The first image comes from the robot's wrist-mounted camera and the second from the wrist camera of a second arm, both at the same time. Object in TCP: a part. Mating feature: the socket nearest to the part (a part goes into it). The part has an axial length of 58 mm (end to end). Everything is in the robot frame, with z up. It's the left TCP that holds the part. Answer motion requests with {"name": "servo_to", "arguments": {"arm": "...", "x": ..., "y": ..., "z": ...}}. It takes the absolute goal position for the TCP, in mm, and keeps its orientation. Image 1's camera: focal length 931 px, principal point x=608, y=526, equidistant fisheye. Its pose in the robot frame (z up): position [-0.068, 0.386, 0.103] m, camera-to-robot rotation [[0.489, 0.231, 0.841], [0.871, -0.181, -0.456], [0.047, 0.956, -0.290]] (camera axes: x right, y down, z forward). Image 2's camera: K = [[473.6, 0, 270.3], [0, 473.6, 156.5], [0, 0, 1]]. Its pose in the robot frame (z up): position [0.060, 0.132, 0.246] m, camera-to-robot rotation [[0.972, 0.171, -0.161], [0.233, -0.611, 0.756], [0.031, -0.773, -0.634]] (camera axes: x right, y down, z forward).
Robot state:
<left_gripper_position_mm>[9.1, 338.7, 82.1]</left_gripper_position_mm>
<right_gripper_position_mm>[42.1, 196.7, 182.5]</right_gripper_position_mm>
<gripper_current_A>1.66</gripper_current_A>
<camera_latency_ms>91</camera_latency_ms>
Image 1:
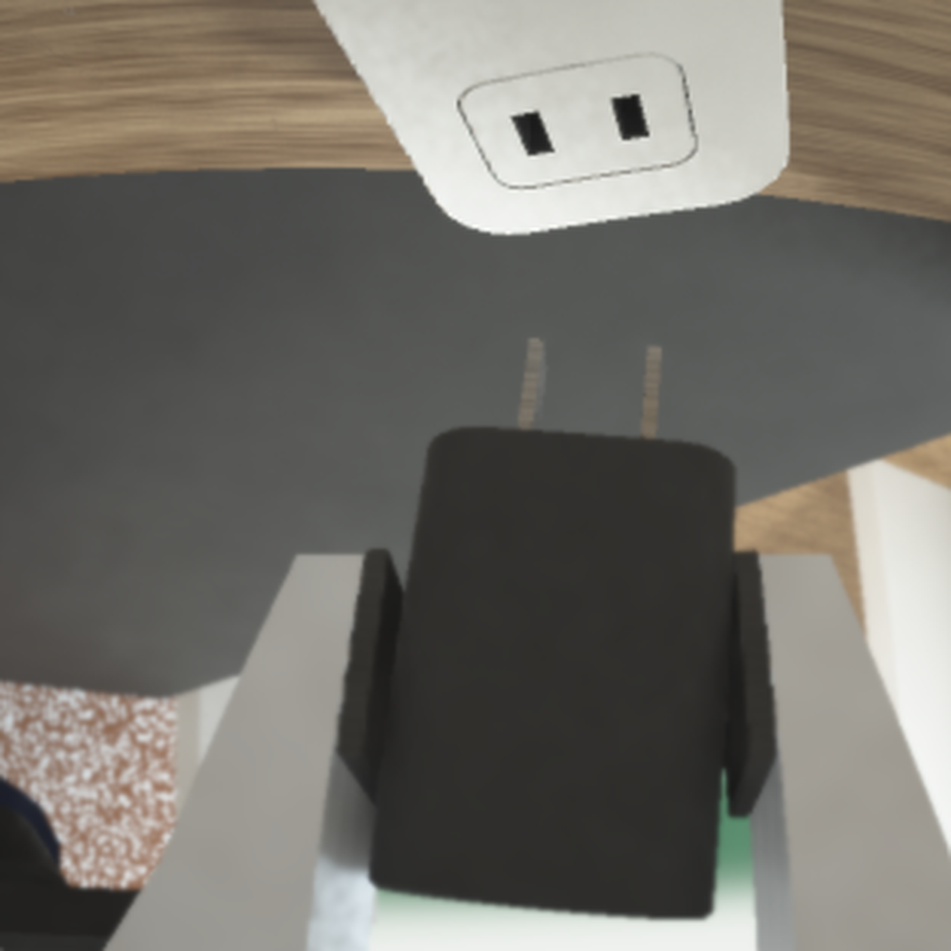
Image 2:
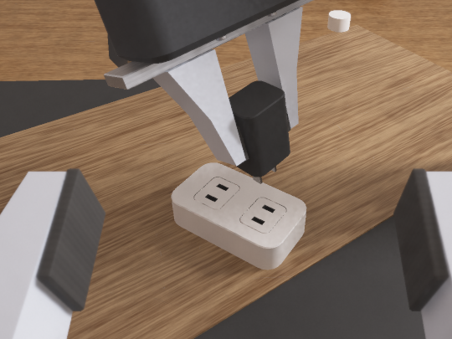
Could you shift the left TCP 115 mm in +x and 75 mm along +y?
{"name": "servo_to", "arguments": {"arm": "left", "x": 124.1, "y": 413.7, "z": 82.1}}

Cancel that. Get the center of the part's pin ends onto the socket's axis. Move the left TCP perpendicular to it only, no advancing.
{"name": "servo_to", "arguments": {"arm": "left", "x": 8.8, "y": 338.3, "z": 82.1}}
